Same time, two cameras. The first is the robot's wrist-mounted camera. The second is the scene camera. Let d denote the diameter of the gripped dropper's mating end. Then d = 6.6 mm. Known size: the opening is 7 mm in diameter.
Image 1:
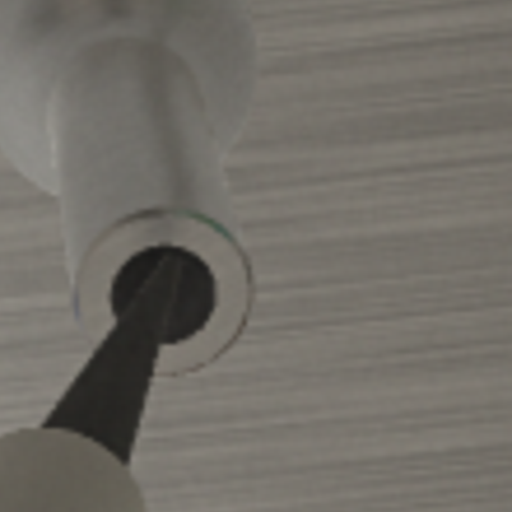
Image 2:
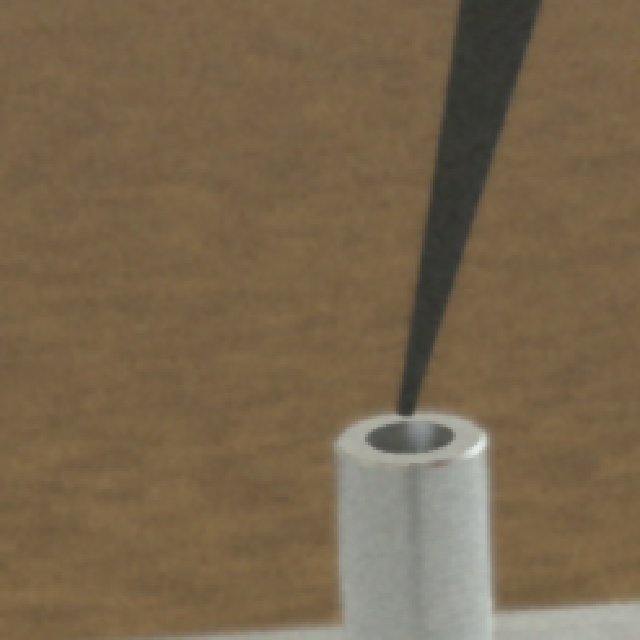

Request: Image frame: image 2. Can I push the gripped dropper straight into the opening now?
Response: No. Tilt the gripped dropper's tail end 14 deg left, pivoting on its tip. Move the gripped dropper 3.5 mm away from the camera. Then slide it straight in.
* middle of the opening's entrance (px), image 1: [163, 295]
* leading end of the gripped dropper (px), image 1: [172, 262]
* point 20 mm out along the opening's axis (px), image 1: [188, 417]
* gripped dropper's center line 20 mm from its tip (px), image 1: [113, 385]
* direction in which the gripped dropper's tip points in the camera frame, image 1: [0.24, -0.47, 0.85]
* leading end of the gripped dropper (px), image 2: [404, 414]
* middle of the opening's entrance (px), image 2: [410, 437]
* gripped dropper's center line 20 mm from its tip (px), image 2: [461, 168]
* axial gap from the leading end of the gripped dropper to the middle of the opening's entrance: 3.2 mm
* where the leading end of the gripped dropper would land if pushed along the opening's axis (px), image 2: [406, 454]
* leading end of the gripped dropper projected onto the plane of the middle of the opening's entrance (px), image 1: [168, 244]
